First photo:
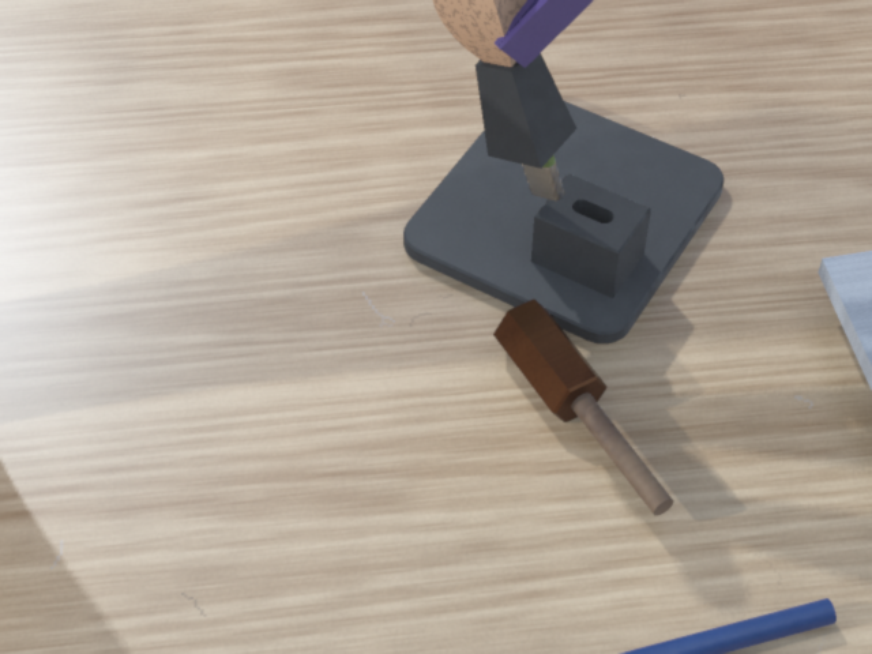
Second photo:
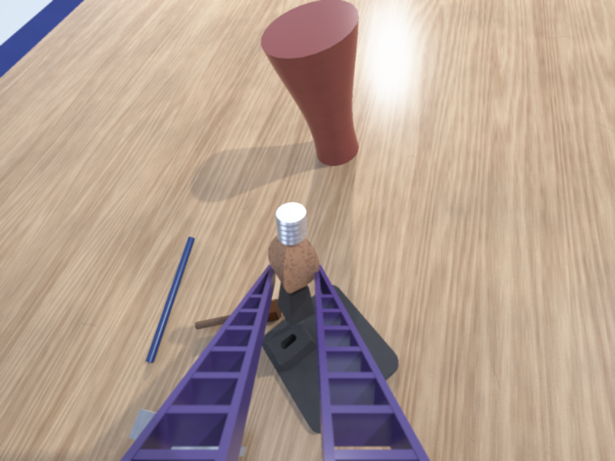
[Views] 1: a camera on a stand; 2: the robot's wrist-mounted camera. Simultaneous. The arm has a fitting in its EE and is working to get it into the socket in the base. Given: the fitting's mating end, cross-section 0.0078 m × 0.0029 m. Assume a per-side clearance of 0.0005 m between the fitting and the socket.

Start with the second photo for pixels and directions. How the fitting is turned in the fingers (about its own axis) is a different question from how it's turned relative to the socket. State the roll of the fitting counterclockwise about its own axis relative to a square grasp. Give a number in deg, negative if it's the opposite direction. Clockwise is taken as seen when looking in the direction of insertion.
+30

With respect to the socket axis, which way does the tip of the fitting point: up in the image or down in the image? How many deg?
down, 11°

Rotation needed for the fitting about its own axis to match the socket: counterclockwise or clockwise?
counterclockwise

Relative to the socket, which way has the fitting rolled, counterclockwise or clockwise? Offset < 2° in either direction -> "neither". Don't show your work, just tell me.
clockwise

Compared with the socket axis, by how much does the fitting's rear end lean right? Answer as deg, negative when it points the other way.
+14

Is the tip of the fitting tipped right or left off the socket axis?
left

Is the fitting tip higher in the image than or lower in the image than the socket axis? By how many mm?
higher, 7.9 mm

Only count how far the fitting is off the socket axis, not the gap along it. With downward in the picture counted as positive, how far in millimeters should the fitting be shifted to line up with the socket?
+7.9 mm

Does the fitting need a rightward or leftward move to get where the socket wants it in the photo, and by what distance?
Leftward, 5.1 mm

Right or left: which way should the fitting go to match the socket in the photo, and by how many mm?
Left, 5.1 mm

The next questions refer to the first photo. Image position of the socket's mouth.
(593, 211)

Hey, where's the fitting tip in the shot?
(547, 193)

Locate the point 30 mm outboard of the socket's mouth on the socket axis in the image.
(605, 103)

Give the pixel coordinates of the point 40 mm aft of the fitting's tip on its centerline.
(498, 29)

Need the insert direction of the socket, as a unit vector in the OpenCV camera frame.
[0.00, 0.62, 0.78]

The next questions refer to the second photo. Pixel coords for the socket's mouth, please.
(288, 341)

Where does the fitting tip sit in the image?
(296, 322)

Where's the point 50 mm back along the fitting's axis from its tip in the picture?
(293, 260)

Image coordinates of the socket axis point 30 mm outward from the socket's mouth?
(266, 325)

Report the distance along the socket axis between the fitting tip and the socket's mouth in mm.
3.5 mm

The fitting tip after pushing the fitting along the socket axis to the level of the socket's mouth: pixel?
(298, 324)

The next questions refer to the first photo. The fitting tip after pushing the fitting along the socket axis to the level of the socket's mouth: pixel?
(546, 205)

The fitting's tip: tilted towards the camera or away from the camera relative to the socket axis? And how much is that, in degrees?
towards, 7°

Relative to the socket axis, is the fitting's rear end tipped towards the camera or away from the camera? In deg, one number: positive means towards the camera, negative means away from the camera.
-7
